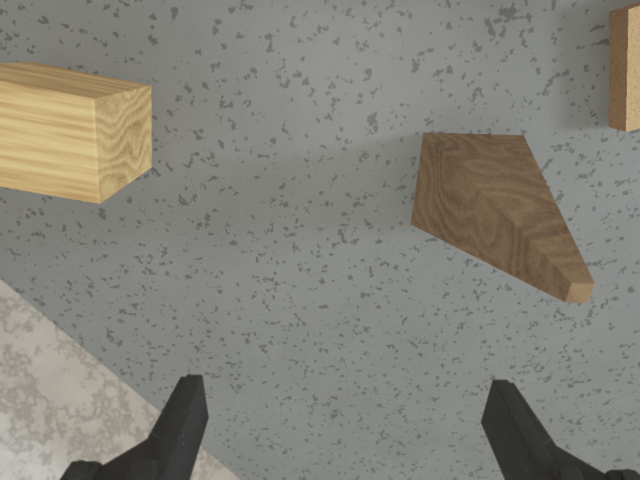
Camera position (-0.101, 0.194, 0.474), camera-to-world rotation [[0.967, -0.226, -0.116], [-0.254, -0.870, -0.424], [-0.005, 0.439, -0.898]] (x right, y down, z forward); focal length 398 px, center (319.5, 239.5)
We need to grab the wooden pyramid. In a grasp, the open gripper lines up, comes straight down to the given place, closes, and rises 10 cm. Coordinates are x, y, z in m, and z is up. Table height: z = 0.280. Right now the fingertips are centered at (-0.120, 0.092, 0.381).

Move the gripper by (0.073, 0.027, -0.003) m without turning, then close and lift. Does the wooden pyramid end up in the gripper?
Yes.

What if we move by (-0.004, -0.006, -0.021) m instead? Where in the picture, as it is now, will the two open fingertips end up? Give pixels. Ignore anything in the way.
(217, 367) and (456, 371)

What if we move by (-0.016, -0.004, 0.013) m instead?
(153, 448) and (450, 453)
